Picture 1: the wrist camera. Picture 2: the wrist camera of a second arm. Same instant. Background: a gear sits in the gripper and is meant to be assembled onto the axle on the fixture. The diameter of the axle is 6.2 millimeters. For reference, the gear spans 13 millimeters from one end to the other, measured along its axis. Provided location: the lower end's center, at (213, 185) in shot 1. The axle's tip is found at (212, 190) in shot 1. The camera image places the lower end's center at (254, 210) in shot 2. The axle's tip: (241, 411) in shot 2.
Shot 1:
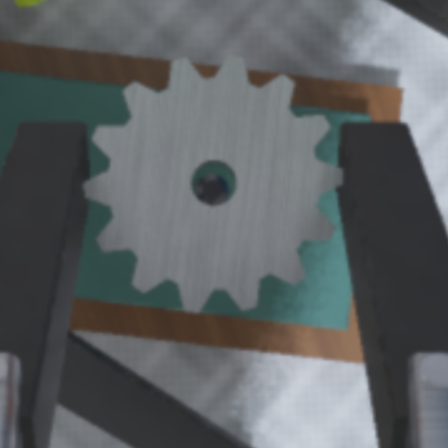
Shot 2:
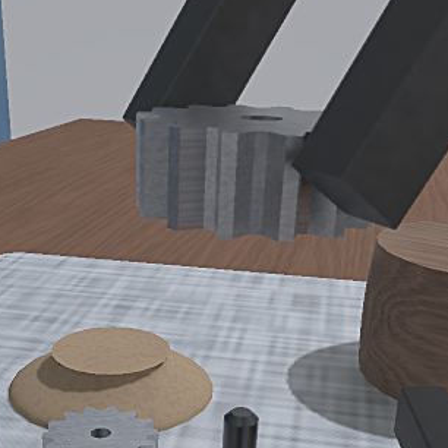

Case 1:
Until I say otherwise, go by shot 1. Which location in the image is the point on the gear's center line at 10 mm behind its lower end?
(213, 183)
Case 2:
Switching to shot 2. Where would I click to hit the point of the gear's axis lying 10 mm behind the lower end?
(259, 142)
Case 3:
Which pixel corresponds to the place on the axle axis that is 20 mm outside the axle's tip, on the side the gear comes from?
(248, 303)
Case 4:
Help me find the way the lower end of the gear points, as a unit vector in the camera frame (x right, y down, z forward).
[-0.03, 0.90, 0.43]
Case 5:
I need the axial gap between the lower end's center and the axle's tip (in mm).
35.2
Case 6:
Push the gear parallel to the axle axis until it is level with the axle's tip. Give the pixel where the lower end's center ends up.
(241, 411)
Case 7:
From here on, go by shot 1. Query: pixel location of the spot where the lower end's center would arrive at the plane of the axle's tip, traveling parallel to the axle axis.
(212, 190)
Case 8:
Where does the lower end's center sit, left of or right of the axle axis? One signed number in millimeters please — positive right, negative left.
0.1
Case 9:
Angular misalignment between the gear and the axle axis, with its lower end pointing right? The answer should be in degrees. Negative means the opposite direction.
0
